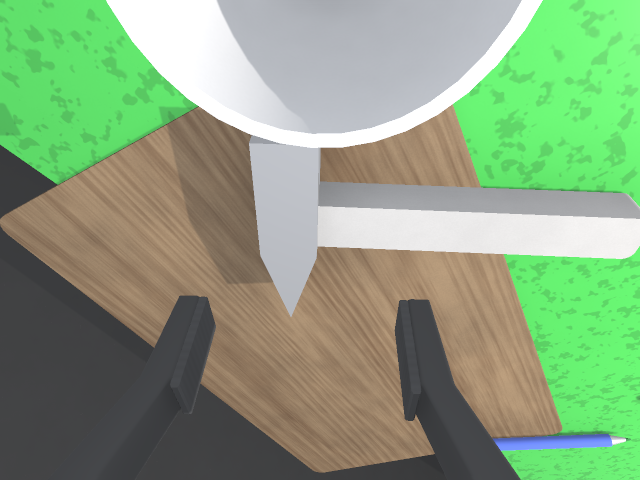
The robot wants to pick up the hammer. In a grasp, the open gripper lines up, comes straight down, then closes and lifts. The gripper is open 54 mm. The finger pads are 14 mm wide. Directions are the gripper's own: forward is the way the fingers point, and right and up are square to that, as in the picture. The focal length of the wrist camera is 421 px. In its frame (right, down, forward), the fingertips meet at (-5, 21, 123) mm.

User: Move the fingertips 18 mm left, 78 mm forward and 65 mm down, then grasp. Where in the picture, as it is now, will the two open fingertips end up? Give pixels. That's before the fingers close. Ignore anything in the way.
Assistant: (235, 275) and (336, 277)

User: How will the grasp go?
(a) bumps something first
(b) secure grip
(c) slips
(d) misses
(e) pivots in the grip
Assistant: d

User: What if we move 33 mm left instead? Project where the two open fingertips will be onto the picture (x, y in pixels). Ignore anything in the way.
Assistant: (104, 308) and (283, 311)

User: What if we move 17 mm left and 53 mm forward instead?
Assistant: (201, 205) and (339, 205)

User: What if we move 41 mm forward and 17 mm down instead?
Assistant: (245, 258) and (382, 260)

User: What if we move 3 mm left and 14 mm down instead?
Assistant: (210, 339) and (381, 343)

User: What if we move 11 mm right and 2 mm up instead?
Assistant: (247, 307) and (435, 310)

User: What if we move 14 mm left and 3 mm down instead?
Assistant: (167, 316) and (346, 320)

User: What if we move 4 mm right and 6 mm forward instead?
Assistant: (230, 297) and (408, 300)
